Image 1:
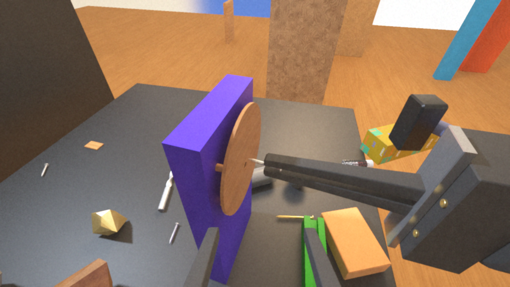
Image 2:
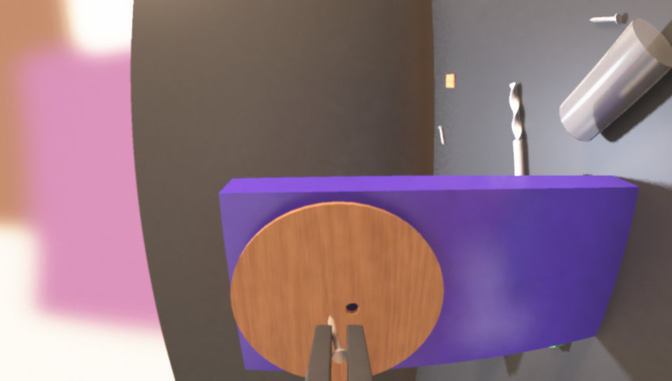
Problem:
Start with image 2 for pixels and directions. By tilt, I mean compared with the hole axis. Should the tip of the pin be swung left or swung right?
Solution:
It should be swung right.
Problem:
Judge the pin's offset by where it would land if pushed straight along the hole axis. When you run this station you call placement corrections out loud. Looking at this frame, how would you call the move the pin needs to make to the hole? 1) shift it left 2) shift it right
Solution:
2
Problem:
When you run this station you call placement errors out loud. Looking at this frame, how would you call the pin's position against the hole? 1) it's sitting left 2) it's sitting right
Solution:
1
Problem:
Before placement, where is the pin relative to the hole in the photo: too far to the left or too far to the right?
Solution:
It's too far to the left.
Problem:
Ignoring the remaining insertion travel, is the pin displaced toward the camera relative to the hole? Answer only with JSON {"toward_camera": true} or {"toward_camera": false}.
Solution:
{"toward_camera": false}
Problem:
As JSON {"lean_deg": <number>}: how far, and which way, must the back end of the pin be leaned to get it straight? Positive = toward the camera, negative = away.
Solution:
{"lean_deg": -2}
